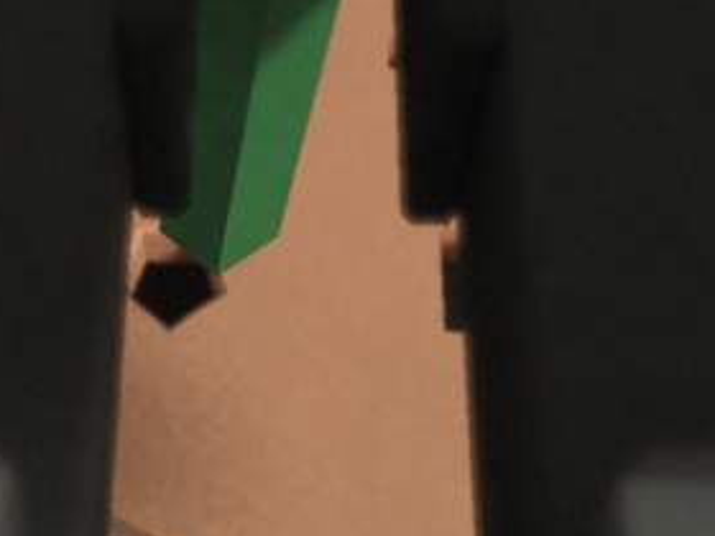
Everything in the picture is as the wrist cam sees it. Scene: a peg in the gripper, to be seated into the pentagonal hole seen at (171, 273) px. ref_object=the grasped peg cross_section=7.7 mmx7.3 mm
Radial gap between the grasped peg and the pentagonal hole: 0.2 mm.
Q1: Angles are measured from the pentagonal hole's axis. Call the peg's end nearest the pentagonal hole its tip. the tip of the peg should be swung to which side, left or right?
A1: right
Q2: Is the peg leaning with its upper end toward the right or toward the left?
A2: Its upper end is leaning toward the right.
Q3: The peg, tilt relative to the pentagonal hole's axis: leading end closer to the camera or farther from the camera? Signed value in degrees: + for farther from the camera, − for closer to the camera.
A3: +3.4
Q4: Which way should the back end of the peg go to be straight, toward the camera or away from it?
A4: Away from the camera, by 3.4°.
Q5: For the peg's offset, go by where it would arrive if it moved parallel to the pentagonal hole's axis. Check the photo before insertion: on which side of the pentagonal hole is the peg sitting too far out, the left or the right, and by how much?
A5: The right, 3.6 mm
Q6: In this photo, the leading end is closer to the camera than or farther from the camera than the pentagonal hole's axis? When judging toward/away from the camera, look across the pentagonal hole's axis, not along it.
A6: Closer
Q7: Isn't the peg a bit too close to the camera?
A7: Yes
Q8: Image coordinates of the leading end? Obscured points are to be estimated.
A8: (218, 216)
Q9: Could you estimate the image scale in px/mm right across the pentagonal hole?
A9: 12.6
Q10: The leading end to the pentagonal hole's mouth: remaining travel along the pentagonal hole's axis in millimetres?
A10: 25.9 mm
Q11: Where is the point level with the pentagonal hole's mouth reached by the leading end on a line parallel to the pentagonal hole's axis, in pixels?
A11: (220, 356)
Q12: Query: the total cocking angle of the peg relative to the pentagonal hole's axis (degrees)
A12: 5.1
